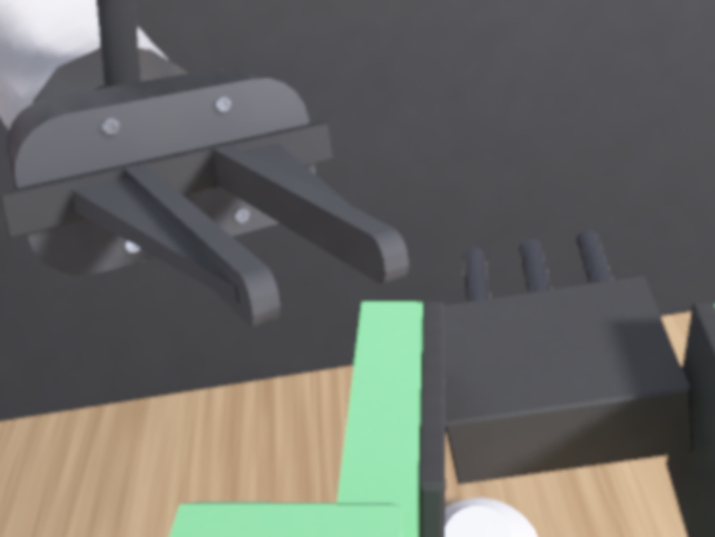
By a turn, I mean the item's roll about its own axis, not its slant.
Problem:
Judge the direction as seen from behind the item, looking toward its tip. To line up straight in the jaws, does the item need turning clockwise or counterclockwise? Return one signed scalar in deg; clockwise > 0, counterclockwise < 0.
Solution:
10
